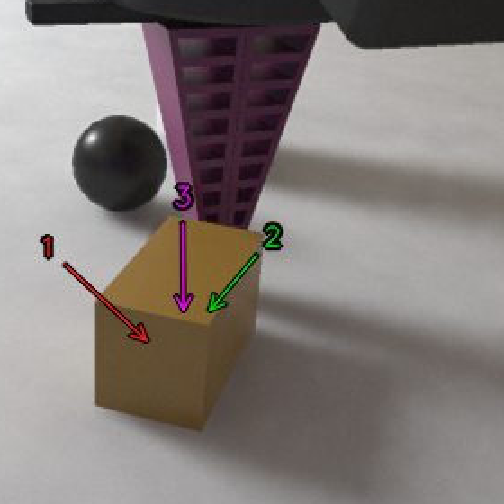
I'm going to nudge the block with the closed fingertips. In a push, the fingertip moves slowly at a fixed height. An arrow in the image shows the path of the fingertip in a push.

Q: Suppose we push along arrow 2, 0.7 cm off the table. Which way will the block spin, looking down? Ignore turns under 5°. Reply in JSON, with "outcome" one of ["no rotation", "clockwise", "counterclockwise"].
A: {"outcome": "no rotation"}
